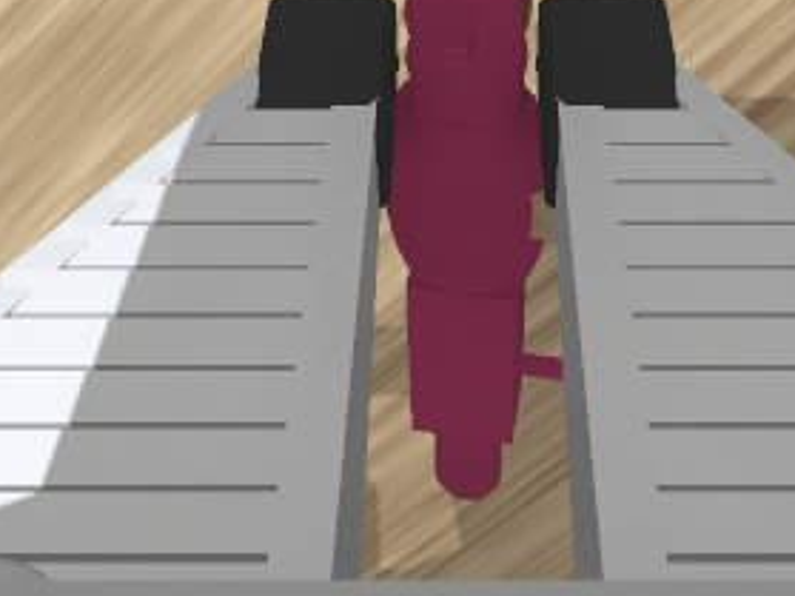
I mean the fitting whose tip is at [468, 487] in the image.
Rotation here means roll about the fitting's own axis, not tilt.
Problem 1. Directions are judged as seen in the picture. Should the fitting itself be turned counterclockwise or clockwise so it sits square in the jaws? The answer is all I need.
Counterclockwise
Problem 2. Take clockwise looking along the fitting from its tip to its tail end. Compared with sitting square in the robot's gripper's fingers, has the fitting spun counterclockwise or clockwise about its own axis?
Counterclockwise
